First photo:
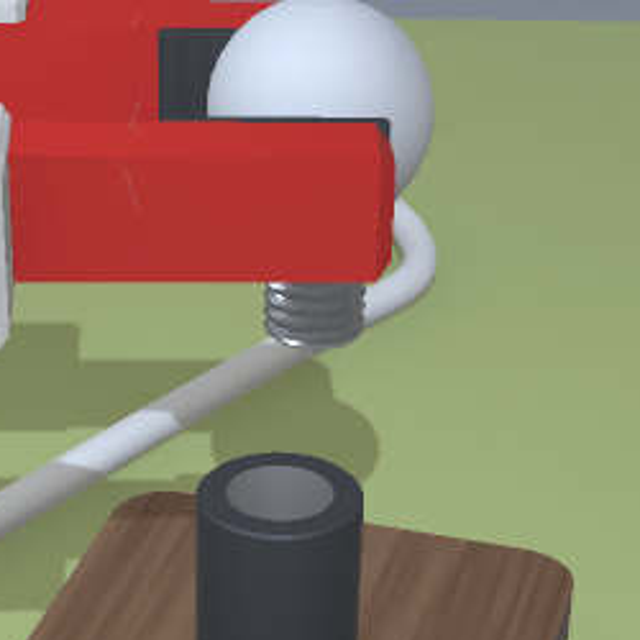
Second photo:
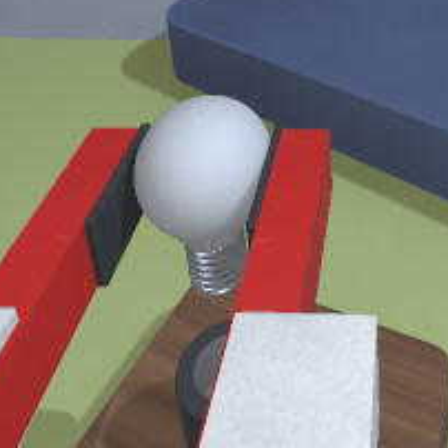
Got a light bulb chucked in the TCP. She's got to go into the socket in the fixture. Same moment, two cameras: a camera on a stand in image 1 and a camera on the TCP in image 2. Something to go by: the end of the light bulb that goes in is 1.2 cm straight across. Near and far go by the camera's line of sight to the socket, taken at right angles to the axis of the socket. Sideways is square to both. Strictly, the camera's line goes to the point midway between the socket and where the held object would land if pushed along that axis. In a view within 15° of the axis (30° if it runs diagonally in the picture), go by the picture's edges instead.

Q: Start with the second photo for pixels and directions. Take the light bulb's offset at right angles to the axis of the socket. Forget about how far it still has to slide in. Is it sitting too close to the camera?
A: No
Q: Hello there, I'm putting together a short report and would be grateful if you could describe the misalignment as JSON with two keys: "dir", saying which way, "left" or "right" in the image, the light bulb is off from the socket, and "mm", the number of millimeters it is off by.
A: {"dir": "right", "mm": 1.3}
